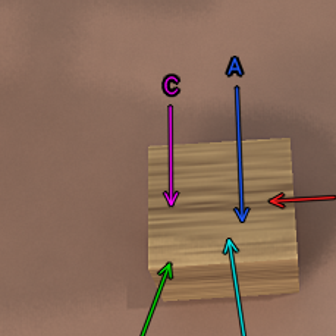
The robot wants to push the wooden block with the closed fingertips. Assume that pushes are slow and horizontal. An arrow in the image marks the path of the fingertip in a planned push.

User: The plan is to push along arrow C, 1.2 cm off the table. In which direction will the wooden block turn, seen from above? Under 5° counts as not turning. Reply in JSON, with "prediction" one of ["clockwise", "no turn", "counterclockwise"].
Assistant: {"prediction": "counterclockwise"}
